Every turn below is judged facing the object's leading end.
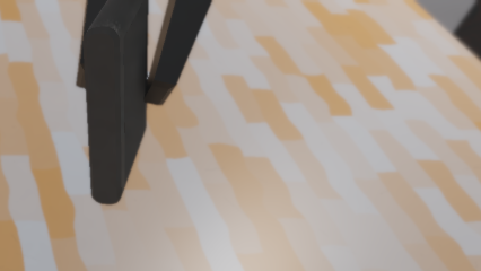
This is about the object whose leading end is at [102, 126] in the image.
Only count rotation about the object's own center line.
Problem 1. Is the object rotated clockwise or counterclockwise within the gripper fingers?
Counterclockwise

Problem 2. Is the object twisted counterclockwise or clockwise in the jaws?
Counterclockwise
